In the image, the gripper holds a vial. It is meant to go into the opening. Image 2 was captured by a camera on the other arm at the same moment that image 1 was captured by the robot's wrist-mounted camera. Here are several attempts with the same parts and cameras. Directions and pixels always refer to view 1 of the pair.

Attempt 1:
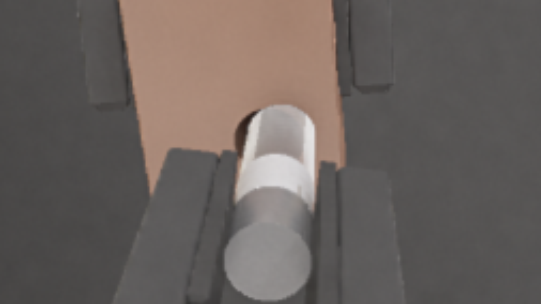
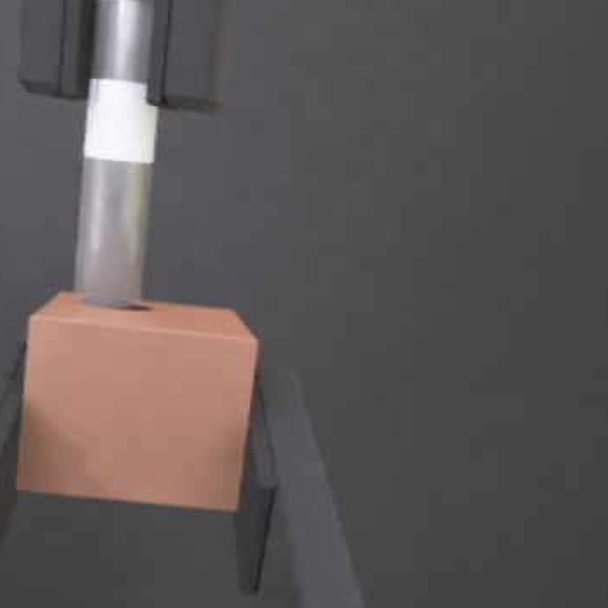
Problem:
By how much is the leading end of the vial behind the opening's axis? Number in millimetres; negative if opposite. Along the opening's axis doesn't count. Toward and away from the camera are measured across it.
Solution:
-1.6

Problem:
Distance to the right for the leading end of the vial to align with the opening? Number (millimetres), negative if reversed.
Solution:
-1.8

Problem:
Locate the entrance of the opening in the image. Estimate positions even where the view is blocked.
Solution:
(269, 141)

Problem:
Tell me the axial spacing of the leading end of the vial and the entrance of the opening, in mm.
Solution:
0.5

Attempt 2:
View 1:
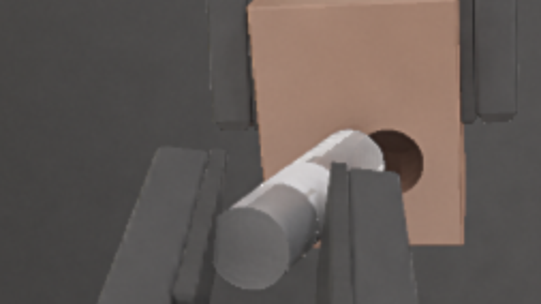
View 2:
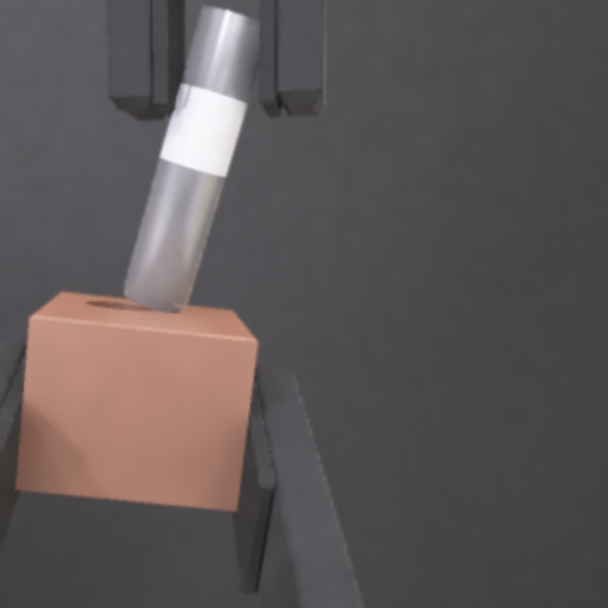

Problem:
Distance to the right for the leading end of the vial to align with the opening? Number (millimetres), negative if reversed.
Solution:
5.4

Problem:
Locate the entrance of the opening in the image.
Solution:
(388, 163)

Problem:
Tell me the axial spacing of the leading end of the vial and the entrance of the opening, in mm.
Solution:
1.1
